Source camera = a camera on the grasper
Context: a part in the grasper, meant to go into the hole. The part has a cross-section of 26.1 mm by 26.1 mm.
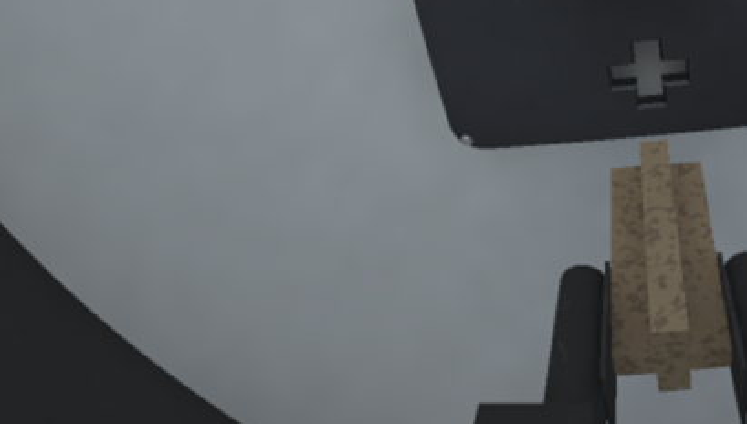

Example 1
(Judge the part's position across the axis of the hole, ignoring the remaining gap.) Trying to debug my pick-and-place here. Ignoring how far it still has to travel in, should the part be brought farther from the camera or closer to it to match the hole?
Farther
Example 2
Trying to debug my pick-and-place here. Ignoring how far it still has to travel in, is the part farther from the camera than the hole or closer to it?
Closer
